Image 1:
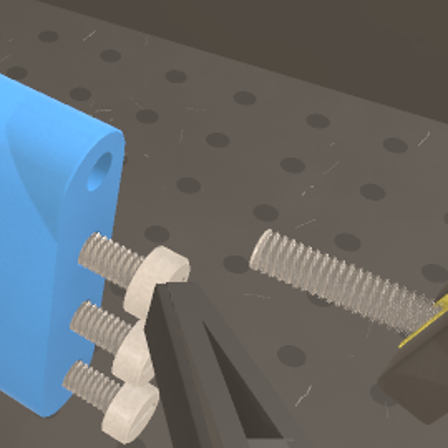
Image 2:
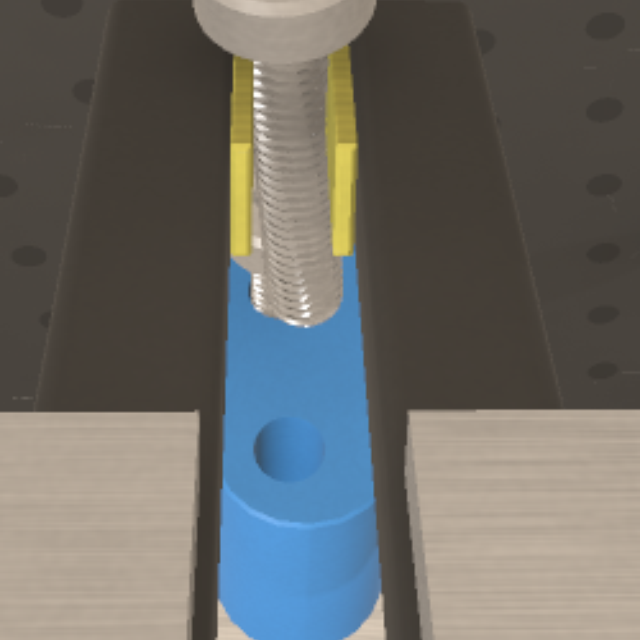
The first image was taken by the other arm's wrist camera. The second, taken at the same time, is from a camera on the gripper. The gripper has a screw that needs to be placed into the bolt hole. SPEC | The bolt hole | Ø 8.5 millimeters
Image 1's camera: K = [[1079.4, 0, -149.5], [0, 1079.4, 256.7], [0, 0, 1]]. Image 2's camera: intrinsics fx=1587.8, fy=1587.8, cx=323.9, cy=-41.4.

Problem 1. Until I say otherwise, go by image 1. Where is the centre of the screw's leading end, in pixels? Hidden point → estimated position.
[259, 248]

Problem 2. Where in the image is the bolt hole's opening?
[99, 171]

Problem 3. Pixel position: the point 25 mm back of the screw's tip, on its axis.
[401, 309]

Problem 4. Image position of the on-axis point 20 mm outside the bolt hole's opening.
[190, 217]

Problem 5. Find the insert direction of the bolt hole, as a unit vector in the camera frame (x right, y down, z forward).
[-0.74, -0.46, 0.50]

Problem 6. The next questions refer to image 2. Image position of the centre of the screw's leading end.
[305, 295]

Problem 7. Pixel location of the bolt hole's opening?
[289, 449]

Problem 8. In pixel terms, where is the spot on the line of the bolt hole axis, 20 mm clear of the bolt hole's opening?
[292, 356]

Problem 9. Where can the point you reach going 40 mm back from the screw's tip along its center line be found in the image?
[287, 31]

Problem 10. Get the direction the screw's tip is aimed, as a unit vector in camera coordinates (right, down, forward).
[0.03, 0.71, 0.71]

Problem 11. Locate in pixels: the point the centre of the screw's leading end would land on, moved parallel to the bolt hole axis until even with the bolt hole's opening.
[298, 461]

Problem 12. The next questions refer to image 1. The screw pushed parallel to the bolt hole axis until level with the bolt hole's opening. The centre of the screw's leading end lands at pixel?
[97, 168]

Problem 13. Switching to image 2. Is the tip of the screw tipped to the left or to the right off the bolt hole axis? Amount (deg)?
Right, 3 deg

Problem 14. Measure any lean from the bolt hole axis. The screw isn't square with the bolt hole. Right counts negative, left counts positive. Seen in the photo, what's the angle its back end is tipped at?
3°

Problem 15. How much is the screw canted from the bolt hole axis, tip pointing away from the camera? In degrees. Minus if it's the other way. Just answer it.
1

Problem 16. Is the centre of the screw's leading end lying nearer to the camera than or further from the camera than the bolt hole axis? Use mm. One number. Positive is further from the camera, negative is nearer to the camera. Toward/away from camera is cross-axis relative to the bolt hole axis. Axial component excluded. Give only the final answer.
-1.6

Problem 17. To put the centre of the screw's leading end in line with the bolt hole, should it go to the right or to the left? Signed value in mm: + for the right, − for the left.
-1.1

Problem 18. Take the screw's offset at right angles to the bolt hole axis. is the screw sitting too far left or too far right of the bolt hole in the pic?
too far right
